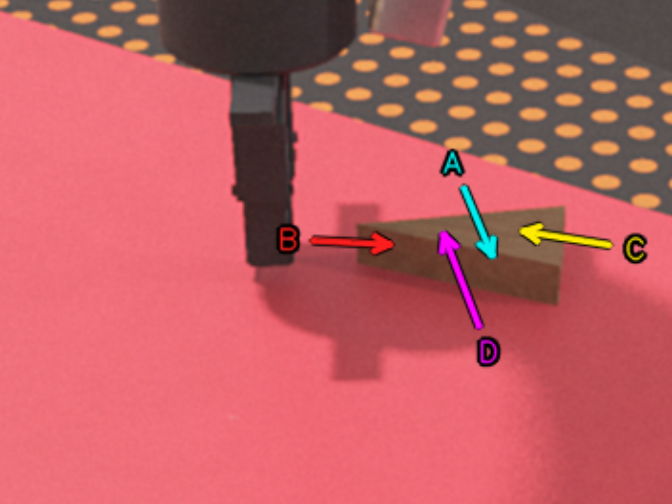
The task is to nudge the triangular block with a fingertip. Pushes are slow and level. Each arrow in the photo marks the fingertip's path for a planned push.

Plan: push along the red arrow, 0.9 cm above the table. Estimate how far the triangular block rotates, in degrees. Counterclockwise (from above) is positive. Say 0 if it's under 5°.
0
